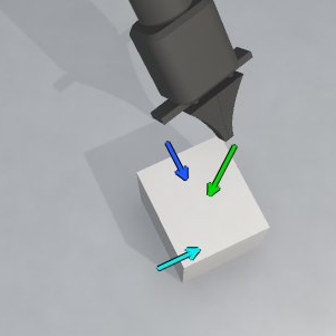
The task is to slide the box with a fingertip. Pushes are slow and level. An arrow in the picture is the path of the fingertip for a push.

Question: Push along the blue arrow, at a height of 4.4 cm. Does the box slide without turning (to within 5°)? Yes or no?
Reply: Yes
